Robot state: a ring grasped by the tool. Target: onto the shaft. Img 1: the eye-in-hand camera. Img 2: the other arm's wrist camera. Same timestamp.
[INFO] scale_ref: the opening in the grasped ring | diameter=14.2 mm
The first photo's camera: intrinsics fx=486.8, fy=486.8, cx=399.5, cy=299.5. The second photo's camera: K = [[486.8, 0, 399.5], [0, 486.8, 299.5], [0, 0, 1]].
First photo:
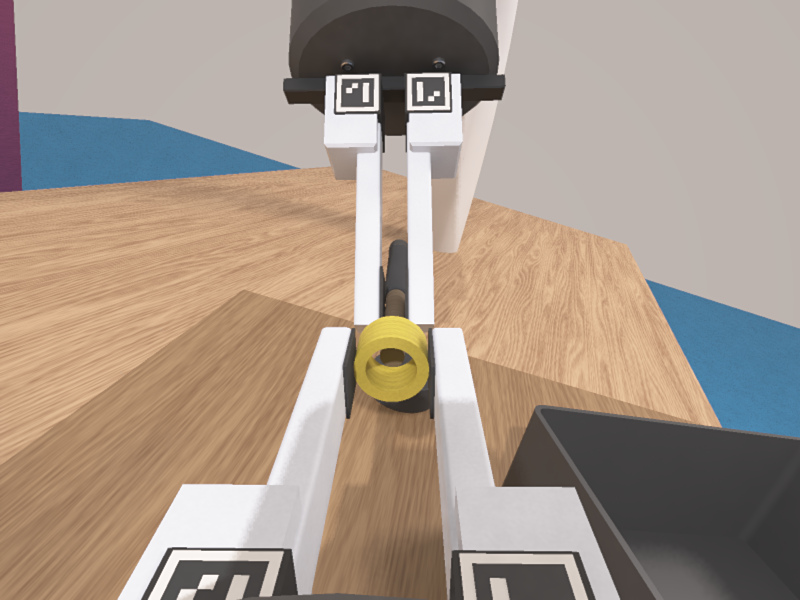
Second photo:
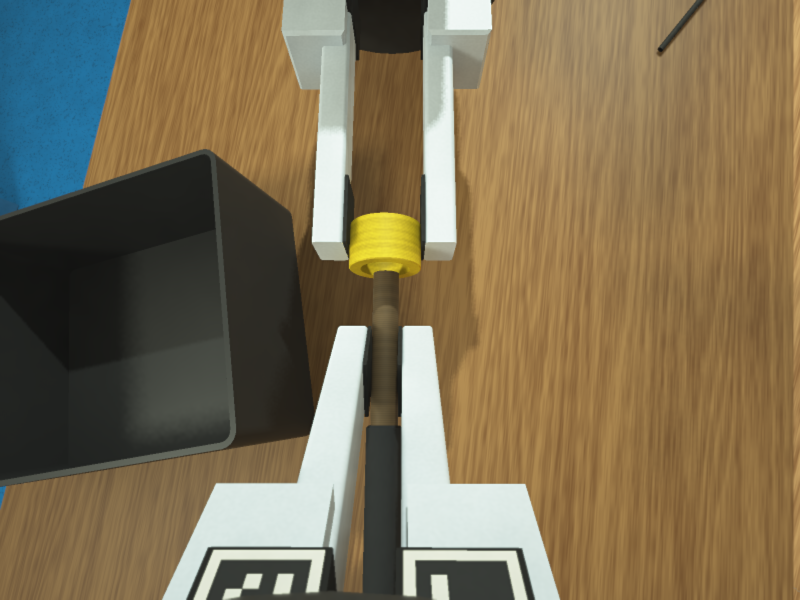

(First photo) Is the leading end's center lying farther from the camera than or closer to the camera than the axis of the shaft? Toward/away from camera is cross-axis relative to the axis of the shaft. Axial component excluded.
Closer
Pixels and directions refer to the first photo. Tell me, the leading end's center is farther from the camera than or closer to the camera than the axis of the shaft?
Closer
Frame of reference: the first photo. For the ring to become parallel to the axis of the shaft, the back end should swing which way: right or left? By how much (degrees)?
0 degrees
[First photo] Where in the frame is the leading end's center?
(392, 346)
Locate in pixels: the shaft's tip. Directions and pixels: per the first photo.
(392, 356)
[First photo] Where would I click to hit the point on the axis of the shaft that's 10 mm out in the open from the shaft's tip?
(391, 374)
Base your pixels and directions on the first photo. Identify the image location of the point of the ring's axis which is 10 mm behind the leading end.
(391, 364)
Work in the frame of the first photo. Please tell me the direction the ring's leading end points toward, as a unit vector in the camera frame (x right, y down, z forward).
[0.02, -0.41, 0.91]
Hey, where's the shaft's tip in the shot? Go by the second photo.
(386, 274)
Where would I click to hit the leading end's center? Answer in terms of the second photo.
(385, 269)
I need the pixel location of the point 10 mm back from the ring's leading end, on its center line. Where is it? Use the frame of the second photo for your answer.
(385, 236)
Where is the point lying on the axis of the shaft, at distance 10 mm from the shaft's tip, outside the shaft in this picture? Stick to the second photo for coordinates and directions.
(386, 242)
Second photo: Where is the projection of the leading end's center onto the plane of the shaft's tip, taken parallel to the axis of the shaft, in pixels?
(385, 270)
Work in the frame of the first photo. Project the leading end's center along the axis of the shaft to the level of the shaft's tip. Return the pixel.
(392, 346)
